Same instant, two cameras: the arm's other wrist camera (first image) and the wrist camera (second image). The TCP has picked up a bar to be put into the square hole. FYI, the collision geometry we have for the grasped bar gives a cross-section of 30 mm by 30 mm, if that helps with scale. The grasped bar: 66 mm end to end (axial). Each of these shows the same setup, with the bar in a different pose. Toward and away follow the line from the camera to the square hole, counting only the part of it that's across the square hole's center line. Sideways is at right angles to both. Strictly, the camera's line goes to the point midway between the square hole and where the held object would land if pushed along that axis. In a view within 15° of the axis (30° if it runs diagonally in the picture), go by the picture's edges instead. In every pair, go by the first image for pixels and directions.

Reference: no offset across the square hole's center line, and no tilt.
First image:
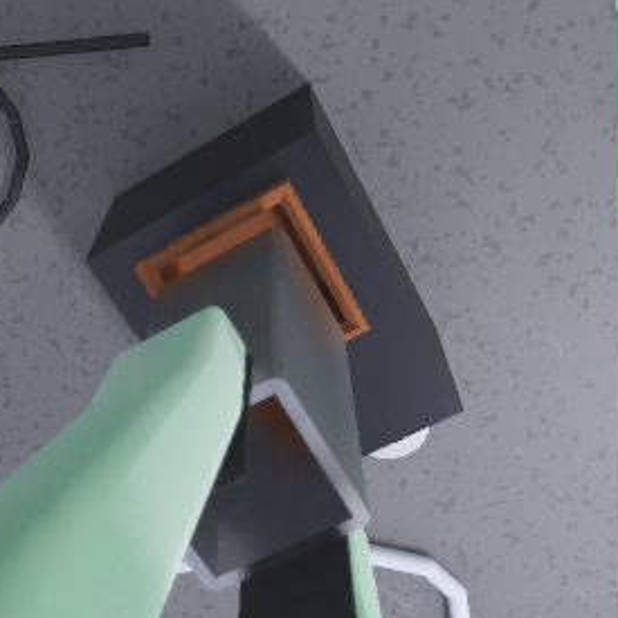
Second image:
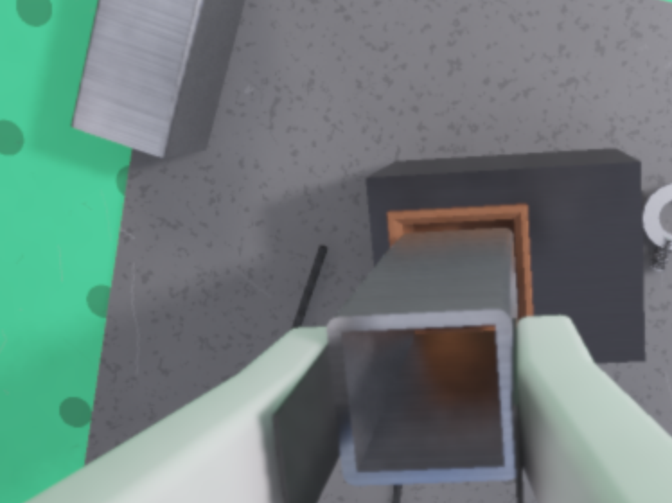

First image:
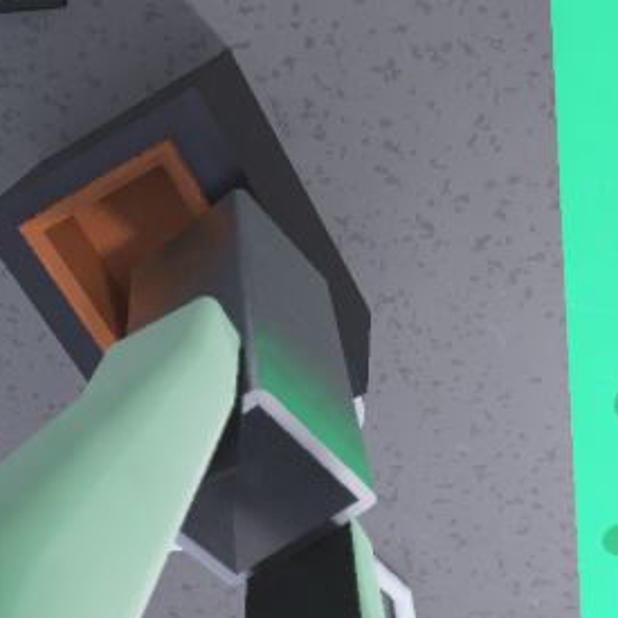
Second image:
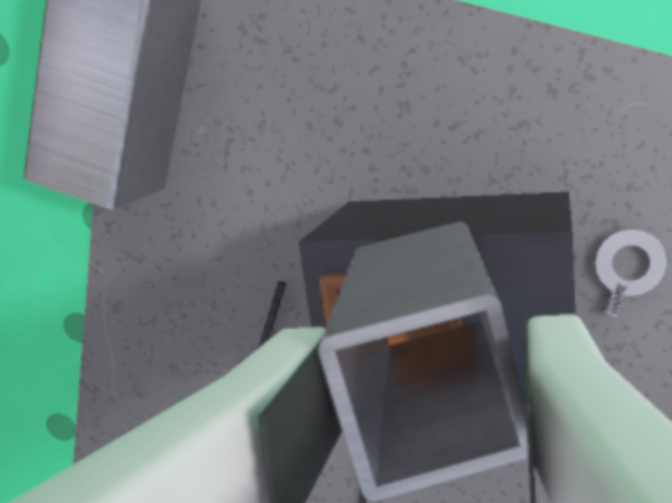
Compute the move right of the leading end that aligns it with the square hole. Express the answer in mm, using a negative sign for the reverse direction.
-18.5
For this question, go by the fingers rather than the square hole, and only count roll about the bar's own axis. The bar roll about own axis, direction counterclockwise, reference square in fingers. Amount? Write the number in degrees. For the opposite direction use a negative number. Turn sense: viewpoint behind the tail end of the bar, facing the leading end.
10
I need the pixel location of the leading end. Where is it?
(230, 281)
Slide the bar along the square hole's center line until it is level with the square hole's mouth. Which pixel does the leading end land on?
(233, 272)

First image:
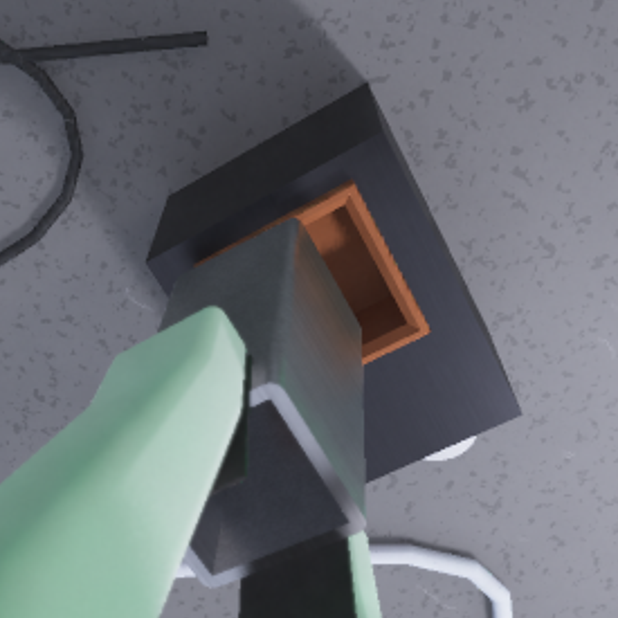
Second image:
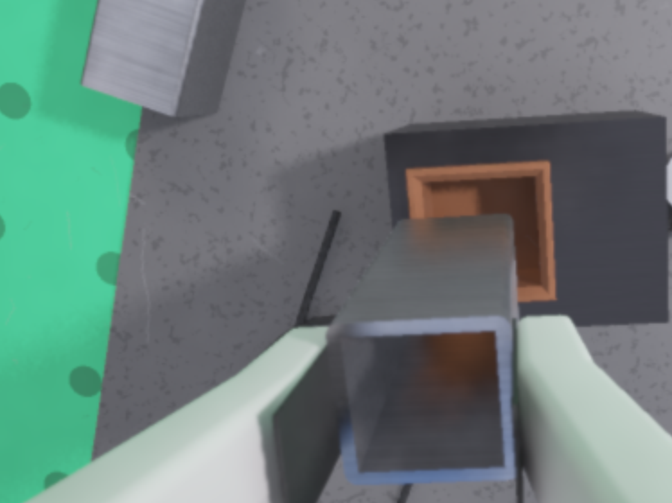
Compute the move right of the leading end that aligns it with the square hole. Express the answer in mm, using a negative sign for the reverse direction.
9.6
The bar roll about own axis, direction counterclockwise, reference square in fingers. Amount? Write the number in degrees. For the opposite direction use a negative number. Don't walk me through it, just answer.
0
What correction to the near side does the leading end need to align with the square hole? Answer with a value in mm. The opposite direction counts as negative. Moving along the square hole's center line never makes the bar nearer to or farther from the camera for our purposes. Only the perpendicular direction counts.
-1.9
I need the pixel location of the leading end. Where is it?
(269, 307)
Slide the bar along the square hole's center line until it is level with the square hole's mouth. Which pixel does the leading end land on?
(269, 294)

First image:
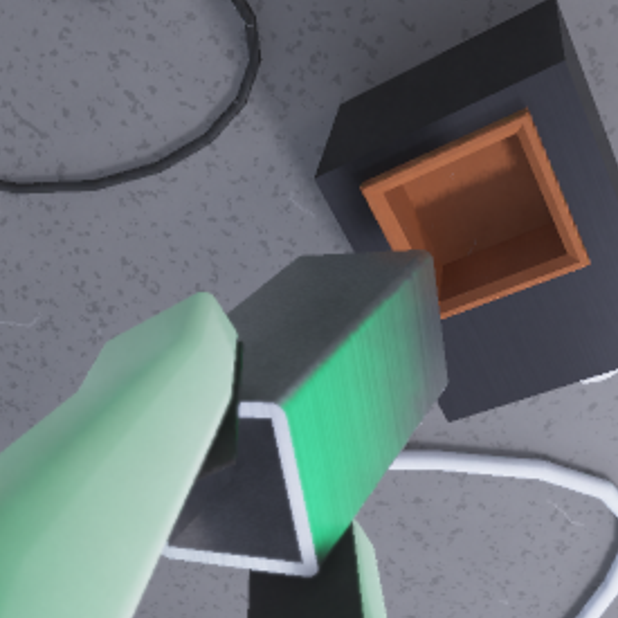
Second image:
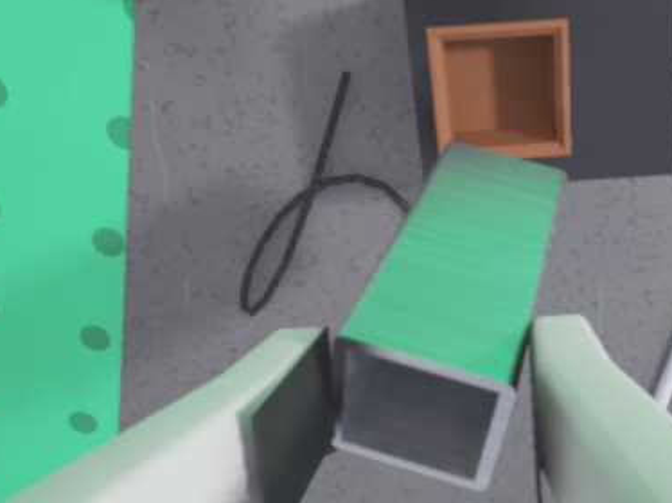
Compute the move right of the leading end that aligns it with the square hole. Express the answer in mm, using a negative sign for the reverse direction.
19.5
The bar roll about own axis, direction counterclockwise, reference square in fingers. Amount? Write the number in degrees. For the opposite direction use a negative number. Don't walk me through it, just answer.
-15
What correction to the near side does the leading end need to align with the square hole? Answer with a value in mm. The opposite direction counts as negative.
7.7
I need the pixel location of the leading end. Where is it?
(370, 322)
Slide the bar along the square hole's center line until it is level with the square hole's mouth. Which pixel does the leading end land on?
(384, 251)
